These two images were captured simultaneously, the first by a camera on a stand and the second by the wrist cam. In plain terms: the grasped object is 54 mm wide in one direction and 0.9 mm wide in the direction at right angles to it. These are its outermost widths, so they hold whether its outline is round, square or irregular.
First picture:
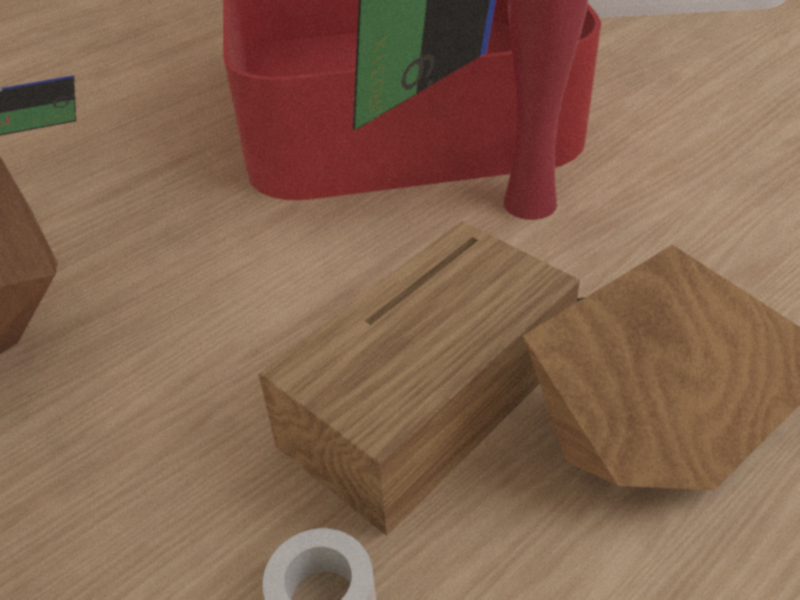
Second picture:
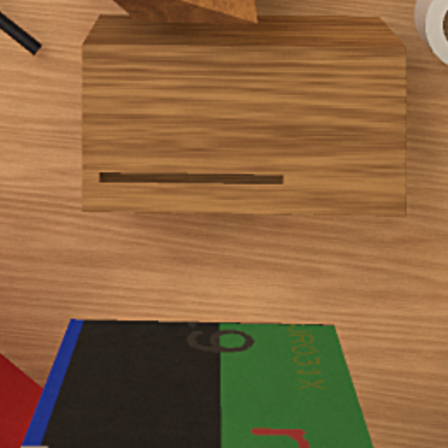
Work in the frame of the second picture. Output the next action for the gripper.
Swing the grasped object's tail end 9° away from the viewer, pivoting on its tip. Shift the grasped object 4.0 mm to the left and 5.4 mm away from the viewer. Then guide it straight in.
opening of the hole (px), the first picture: [424, 278]
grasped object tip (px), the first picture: [423, 89]
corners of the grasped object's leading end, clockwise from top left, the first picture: [356, 127], [480, 54], [483, 55], [358, 128]
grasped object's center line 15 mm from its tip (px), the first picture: [429, 40]
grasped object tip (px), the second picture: [201, 323]
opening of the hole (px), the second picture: [190, 178]
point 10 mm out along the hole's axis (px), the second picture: [190, 194]
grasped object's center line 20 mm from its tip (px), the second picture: [199, 378]
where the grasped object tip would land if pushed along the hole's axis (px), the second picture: [204, 161]
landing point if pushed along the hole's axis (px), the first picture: [428, 291]
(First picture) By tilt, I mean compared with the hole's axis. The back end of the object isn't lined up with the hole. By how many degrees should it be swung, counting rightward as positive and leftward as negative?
-7°
